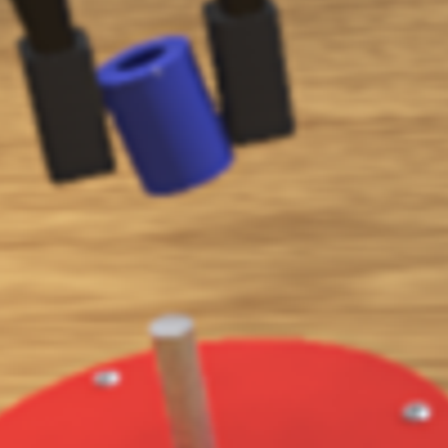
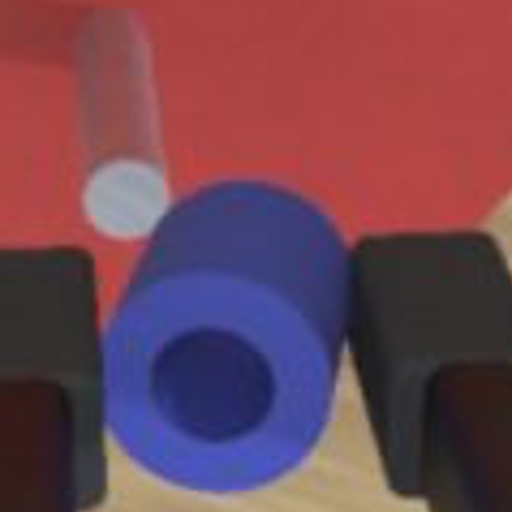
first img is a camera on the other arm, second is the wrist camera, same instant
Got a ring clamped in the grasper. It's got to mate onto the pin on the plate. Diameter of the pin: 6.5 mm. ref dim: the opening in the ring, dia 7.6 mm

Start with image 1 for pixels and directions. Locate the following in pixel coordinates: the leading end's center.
(189, 173)
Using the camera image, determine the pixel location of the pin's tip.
(170, 326)
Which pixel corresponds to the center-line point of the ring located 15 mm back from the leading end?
(148, 77)
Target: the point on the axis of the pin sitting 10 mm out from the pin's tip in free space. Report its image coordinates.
(159, 265)
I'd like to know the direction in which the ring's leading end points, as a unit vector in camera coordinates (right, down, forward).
[0.32, 0.77, 0.56]
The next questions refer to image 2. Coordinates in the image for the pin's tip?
(126, 199)
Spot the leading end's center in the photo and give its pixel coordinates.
(247, 280)
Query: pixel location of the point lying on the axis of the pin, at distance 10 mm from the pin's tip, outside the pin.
(132, 256)
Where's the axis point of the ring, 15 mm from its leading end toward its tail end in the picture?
(218, 367)
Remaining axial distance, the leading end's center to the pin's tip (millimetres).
21.5 mm
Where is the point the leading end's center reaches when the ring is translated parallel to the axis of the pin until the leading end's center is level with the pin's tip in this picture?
(221, 153)
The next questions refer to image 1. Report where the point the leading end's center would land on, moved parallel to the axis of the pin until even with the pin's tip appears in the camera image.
(213, 305)
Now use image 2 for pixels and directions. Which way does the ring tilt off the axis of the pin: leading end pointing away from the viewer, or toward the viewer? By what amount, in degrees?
Away, 7°
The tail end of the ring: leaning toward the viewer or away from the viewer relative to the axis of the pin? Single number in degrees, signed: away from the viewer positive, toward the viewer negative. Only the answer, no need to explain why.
-7
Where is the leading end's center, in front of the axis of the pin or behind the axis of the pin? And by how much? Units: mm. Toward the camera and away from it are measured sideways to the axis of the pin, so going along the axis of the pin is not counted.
In front, 2.6 mm
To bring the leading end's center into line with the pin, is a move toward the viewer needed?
No
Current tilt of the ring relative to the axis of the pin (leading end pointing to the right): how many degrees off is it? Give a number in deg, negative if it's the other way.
+11
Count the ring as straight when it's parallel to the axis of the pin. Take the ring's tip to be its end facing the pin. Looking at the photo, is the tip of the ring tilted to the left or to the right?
To the right.
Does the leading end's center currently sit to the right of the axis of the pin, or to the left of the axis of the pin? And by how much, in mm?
Right, 7.7 mm
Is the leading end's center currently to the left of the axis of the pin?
No
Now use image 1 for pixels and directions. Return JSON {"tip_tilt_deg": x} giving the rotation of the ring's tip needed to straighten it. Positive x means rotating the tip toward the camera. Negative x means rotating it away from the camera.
{"tip_tilt_deg": -4}
